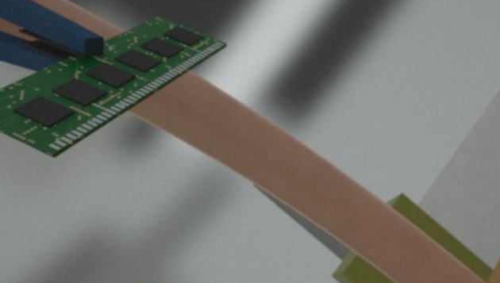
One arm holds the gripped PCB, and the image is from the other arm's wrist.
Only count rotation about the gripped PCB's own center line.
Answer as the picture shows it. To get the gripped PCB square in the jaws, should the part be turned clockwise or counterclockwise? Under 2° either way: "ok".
Clockwise
